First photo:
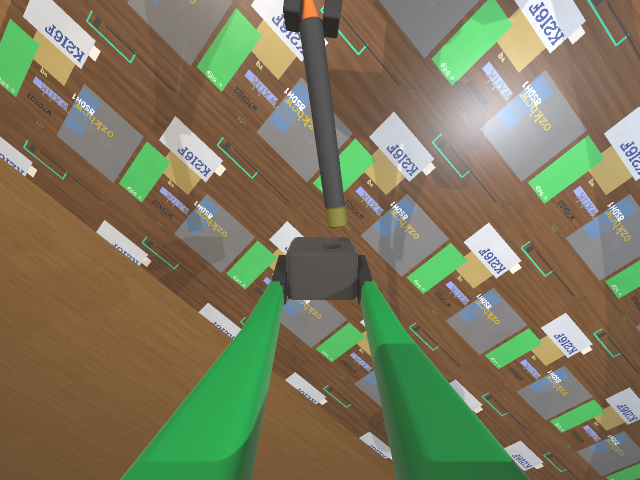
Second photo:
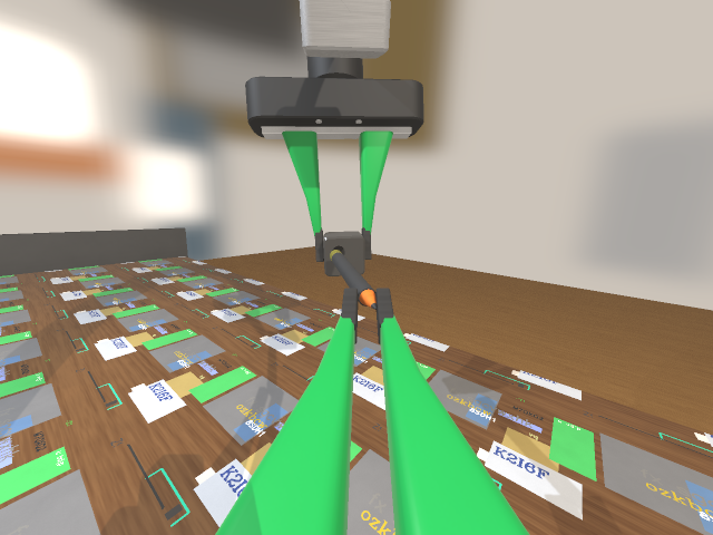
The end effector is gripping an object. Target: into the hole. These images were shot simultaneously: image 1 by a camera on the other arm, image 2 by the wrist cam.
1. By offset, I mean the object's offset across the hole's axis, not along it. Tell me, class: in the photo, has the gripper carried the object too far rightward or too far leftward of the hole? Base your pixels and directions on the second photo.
It has carried it too far leftward.
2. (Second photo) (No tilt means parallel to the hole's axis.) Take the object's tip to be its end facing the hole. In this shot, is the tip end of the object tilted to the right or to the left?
It's tilted to the left.
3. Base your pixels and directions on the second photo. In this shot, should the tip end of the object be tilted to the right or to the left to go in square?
It should be tilted to the right.
